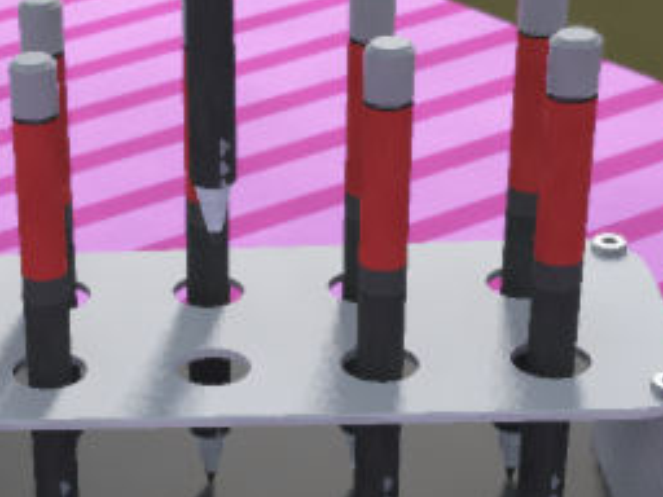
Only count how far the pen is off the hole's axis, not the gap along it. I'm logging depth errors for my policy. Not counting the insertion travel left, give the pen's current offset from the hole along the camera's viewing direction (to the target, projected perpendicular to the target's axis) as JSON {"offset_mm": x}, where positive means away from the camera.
{"offset_mm": 6}
